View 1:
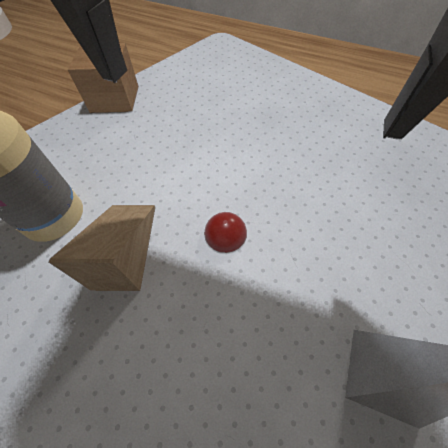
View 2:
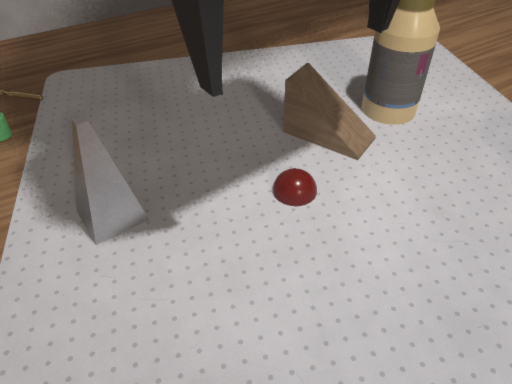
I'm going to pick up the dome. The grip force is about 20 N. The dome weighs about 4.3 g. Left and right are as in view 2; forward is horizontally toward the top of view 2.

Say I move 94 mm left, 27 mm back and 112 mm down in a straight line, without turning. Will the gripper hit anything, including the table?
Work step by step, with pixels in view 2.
Path of the gripper's tip: (303, 57) to (148, 241)
Height above the table: 100 mm to -12 mm
After 134 mm, a finger hits the table at (74, 263).
Answer: Yes
